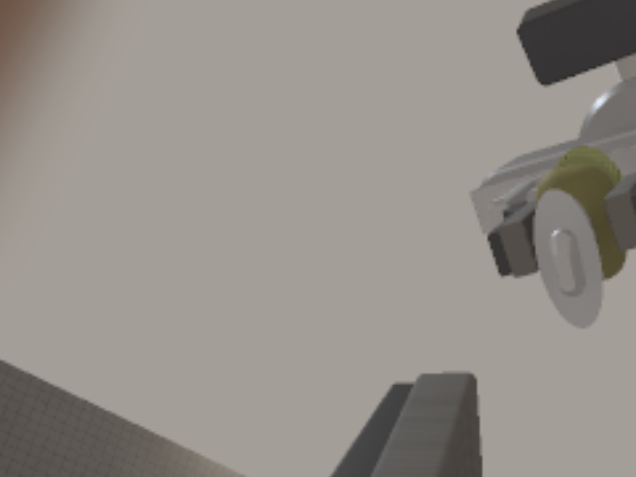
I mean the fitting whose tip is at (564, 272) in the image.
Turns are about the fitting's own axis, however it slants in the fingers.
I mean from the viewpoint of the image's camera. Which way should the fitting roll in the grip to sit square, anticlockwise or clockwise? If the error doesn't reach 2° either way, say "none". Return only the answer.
Anticlockwise
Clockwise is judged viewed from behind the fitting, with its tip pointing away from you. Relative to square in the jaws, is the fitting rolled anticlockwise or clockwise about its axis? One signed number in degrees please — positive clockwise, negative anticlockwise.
-8
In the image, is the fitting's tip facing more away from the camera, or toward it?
Toward
